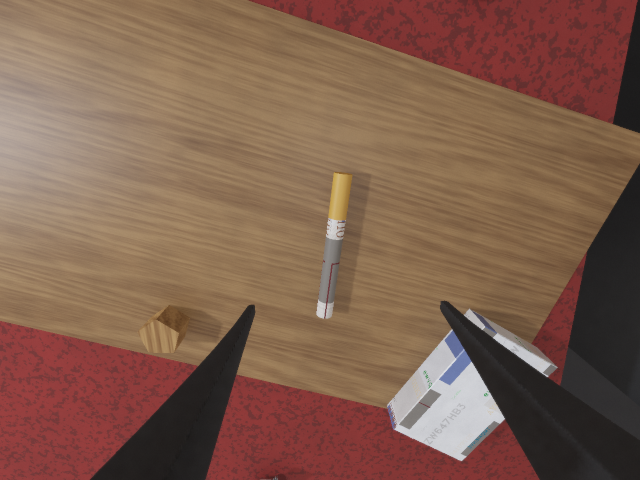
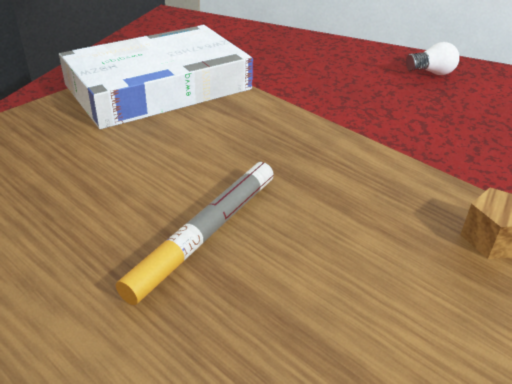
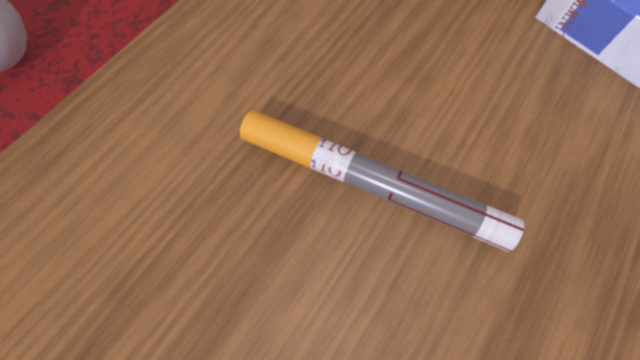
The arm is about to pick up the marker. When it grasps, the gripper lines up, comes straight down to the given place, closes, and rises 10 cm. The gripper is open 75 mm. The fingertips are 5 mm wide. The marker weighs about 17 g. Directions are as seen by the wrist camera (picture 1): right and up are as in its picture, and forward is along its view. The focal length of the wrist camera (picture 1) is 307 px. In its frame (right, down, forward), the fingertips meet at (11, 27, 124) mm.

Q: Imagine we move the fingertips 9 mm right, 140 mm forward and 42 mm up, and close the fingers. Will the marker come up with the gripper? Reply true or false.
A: false

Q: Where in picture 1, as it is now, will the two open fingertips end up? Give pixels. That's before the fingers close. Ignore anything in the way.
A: (299, 224) and (386, 222)

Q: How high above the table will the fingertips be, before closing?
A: 22 mm

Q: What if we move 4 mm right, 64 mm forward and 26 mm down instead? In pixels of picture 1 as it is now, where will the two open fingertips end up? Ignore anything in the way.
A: (284, 326) and (406, 324)

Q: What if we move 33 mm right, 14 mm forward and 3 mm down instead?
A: (335, 307) and (502, 303)

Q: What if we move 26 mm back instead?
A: (238, 326) and (471, 321)

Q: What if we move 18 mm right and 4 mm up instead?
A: (299, 298) and (484, 294)

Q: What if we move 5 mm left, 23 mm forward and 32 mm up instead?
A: (253, 230) and (410, 227)

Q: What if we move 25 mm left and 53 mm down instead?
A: (194, 439) and (379, 436)

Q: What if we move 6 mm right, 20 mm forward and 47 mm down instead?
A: (275, 398) and (435, 395)

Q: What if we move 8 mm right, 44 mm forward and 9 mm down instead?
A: (286, 306) and (423, 304)
